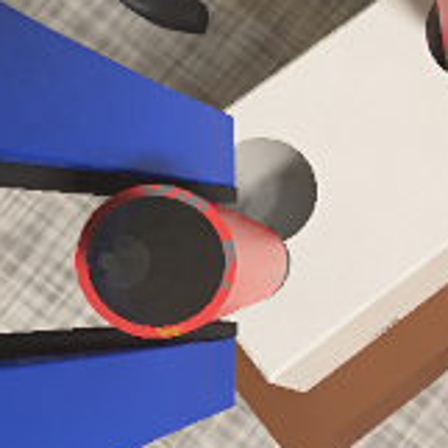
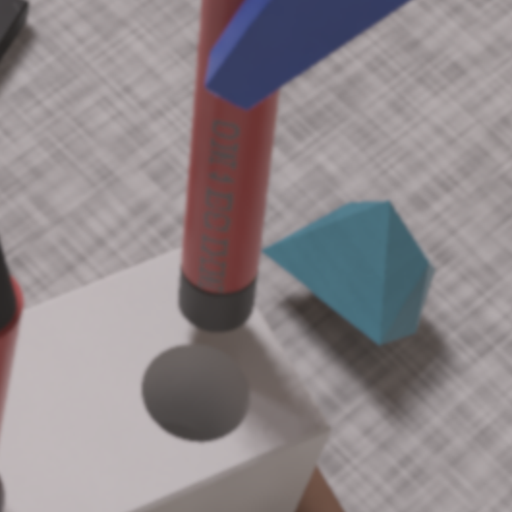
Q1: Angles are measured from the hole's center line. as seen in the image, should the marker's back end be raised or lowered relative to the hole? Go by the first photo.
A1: it should be raised.

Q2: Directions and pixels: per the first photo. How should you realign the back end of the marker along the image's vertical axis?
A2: Tilt it up

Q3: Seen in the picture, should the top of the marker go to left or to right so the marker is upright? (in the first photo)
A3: left

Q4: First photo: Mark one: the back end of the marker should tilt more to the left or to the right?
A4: left

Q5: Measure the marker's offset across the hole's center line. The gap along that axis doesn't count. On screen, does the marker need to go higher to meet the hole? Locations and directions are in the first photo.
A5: Yes

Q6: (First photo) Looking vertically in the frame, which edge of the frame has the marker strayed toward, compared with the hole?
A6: The bottom edge

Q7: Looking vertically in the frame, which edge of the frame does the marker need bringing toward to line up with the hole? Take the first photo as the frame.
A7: The top edge
